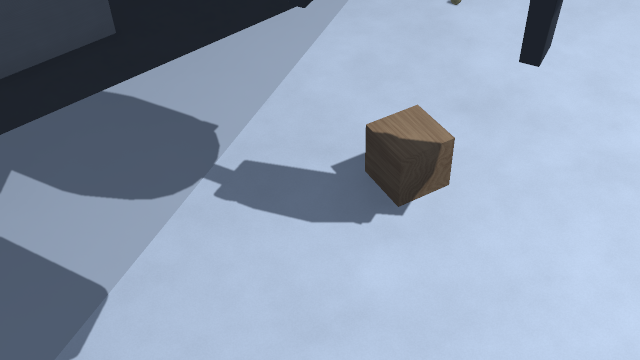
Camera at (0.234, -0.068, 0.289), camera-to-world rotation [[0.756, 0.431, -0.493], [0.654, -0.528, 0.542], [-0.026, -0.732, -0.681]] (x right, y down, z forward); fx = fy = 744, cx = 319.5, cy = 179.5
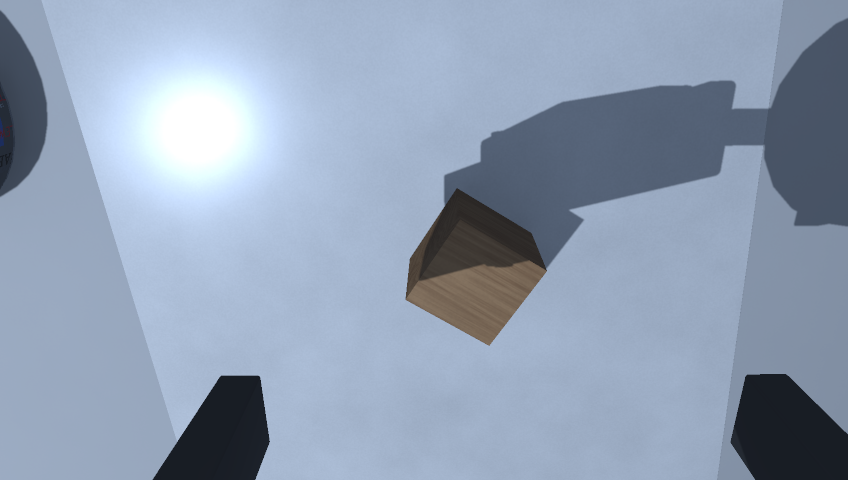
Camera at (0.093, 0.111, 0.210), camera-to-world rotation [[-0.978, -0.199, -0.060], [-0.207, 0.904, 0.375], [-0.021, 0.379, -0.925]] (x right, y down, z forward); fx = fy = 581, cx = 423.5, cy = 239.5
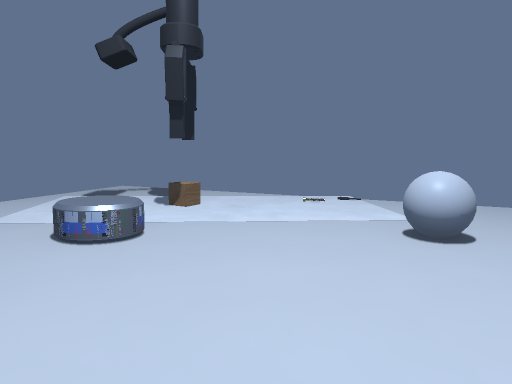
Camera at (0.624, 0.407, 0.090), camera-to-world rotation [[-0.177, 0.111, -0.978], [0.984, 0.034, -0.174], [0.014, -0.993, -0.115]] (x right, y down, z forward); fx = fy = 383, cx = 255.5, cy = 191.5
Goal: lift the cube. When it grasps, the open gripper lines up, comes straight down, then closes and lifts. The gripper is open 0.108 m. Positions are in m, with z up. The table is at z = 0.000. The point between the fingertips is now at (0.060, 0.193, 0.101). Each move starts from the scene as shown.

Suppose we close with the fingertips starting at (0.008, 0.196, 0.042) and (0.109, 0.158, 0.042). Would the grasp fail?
Yes.

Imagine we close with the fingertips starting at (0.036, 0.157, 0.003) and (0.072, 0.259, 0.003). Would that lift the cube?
Yes.

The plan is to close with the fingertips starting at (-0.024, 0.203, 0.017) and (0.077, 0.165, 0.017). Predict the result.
It slips out as the fingers close.

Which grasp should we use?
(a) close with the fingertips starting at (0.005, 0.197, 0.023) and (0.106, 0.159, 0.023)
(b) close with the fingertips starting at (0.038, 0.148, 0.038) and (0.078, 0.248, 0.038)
(a)

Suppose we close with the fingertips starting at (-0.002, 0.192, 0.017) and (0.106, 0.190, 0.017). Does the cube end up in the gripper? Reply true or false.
true

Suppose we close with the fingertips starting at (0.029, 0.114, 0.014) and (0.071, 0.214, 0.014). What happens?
It's held firmly, and lifts cleanly.

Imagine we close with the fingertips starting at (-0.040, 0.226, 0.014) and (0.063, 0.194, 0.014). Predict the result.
A finger hits the cube on the way in.

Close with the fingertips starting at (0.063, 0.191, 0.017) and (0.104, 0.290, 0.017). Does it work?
No

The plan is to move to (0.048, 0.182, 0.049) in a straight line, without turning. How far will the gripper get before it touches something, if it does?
All the way
